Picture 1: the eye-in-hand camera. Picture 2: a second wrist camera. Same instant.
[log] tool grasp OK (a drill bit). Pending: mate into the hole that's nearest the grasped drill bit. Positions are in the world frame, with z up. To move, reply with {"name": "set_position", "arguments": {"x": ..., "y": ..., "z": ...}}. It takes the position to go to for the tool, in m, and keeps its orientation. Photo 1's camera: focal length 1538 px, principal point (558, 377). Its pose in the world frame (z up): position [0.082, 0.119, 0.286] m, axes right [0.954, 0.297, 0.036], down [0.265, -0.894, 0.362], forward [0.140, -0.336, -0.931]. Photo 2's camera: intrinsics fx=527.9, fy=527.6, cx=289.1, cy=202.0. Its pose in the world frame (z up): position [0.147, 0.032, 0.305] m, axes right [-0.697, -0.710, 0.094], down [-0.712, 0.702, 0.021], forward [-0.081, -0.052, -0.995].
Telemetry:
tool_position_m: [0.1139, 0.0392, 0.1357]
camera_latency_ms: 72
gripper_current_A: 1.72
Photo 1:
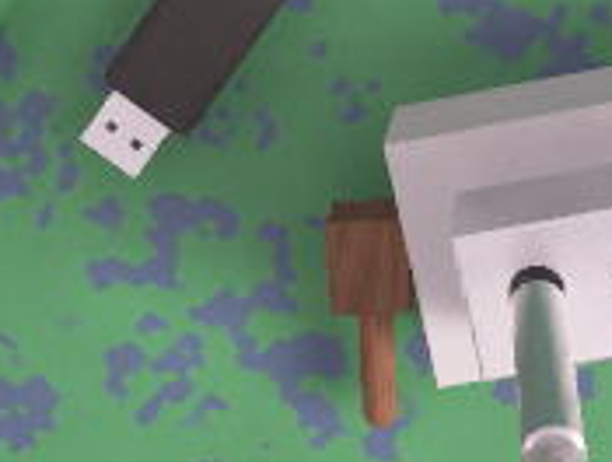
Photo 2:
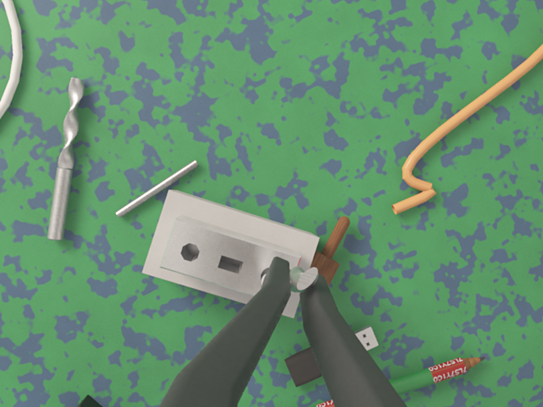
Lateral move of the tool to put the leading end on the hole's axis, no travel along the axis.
{"name": "set_position", "arguments": {"x": 0.1142, "y": 0.0382, "z": 0.1357}}
